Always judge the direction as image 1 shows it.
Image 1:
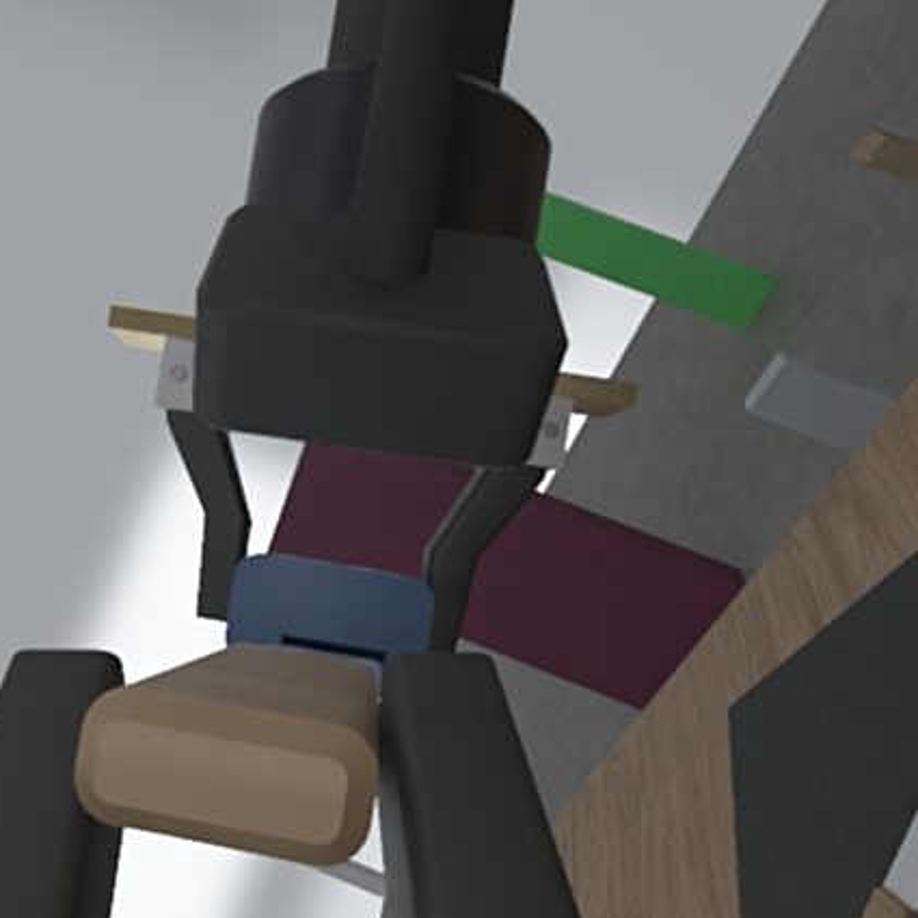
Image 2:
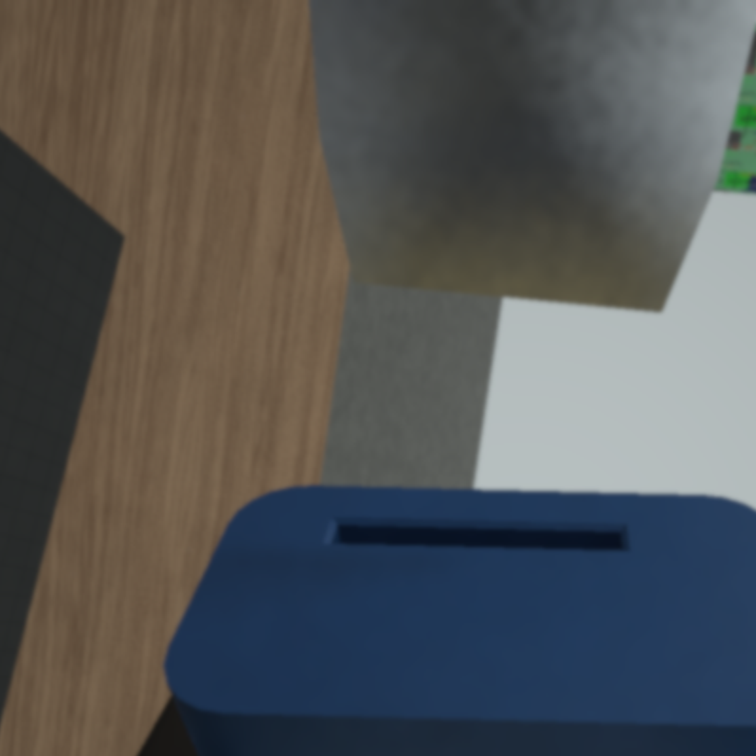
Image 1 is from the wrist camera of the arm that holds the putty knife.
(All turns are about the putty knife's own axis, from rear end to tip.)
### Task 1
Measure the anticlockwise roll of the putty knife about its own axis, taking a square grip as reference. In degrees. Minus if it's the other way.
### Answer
-9
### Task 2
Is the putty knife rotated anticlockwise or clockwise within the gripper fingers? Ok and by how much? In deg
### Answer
Clockwise, 9 degrees
